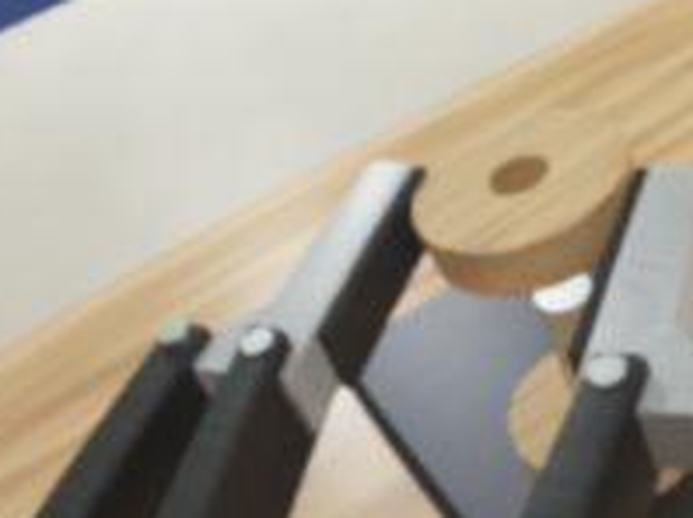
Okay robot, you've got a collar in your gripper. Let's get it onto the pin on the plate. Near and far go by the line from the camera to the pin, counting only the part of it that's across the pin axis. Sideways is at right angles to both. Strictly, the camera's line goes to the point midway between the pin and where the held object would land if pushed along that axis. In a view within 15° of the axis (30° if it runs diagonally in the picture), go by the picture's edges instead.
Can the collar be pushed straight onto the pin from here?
No. Swing the collar's rear end 5 deg right, pivoting on its leading end. Move the collar 1 mm right and 1 mm farther from the camera. Then guide it straight on.
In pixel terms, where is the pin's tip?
(562, 289)
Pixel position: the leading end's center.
(536, 220)
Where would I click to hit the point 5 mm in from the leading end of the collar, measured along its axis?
(526, 194)
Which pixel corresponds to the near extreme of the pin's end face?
(568, 307)
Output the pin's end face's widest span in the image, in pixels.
56
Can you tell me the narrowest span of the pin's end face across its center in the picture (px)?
37
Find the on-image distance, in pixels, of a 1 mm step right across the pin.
6.1
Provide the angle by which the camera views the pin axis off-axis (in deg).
50
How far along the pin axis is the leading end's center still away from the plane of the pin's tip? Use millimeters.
15 mm
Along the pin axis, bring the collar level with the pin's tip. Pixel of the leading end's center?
(560, 293)
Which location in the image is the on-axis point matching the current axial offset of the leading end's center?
(539, 216)
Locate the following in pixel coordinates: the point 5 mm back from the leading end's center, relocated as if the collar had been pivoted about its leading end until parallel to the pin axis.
(528, 194)
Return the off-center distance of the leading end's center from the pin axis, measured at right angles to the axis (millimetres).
1
